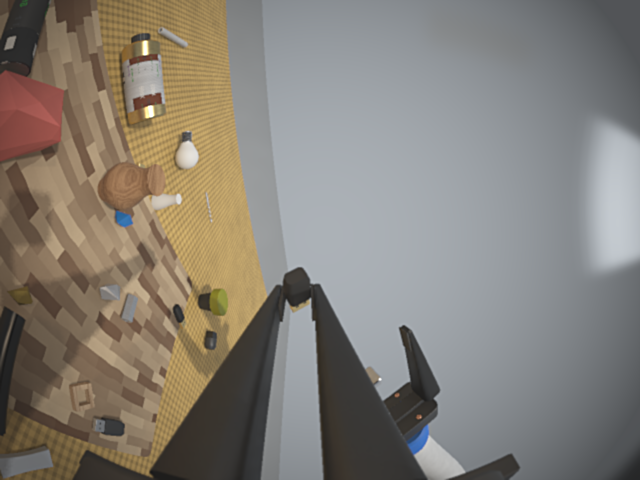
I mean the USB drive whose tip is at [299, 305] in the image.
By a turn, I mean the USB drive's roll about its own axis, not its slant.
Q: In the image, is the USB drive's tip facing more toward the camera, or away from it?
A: Away

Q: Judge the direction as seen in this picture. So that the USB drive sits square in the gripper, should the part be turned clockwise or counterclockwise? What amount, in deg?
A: Clockwise, 29 deg

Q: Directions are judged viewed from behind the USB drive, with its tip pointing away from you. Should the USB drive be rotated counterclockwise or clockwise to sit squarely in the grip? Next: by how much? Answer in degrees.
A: Clockwise, 29 deg
